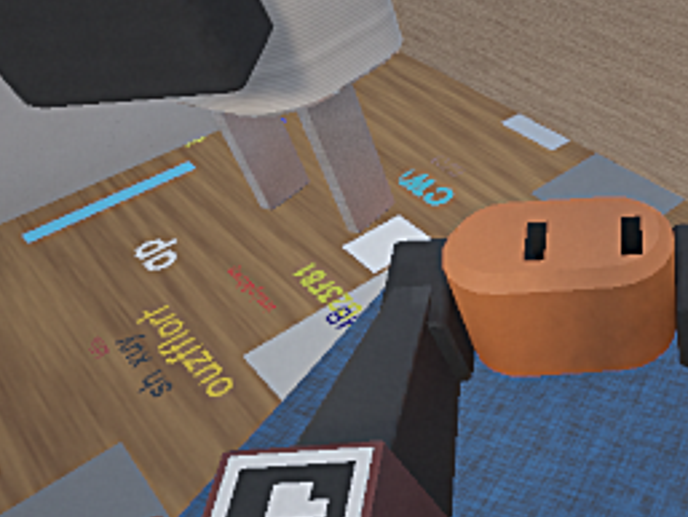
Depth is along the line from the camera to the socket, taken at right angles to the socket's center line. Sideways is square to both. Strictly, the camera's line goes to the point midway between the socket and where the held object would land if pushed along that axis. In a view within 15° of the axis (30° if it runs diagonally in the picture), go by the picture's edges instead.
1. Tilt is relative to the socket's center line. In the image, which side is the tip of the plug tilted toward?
Left

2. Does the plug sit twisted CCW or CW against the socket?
It sits twisted 25° CW.

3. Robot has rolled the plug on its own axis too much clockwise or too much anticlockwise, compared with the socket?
clockwise

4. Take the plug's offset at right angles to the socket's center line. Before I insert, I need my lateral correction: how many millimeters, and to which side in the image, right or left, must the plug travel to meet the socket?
28.0 mm, right

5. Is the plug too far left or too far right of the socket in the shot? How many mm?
Left, 28.0 mm

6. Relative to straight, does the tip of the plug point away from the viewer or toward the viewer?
toward

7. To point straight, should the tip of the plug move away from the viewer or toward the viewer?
away

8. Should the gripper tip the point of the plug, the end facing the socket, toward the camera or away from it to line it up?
Away from it
